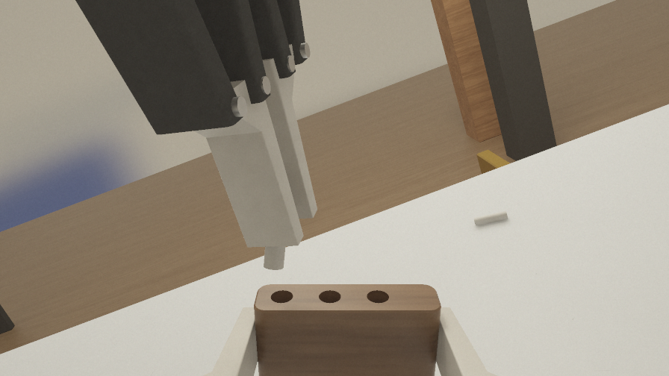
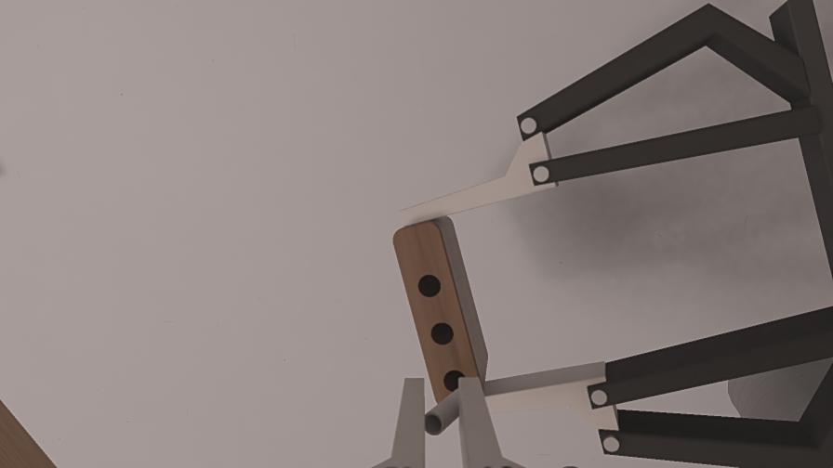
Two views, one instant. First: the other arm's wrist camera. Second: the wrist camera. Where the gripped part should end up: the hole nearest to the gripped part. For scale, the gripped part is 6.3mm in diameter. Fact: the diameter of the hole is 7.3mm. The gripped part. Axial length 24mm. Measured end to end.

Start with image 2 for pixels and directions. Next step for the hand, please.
Swing the gripped part's rear end 14° right, pivoting on its tip. Shift the gripped part 3 mm left. Then guide it straight in.
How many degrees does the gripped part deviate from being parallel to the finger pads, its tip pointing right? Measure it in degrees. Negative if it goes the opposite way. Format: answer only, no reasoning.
22
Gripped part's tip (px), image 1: (273, 266)
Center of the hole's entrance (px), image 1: (281, 296)
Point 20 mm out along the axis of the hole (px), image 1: (279, 242)
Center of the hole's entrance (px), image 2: (454, 381)
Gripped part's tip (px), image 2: (462, 398)
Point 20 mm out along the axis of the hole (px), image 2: (448, 402)
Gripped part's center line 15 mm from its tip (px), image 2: (444, 413)
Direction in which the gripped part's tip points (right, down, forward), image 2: [0.39, -0.03, 0.92]
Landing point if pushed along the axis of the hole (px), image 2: (465, 384)
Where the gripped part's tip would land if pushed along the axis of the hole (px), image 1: (275, 301)
